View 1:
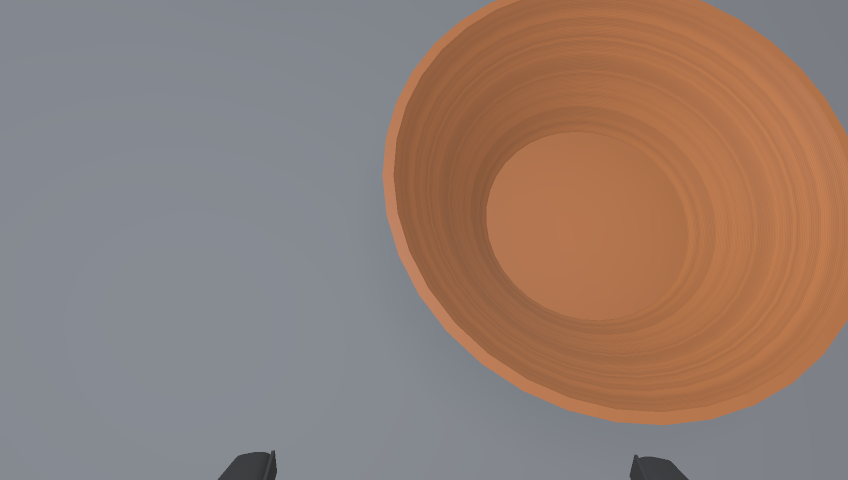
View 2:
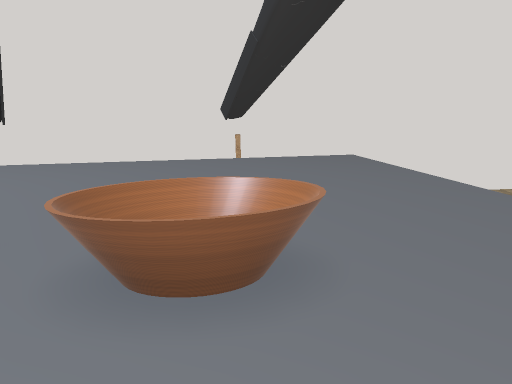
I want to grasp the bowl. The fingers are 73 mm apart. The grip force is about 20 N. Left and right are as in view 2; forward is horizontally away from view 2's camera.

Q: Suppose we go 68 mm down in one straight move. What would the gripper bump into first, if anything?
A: Nothing
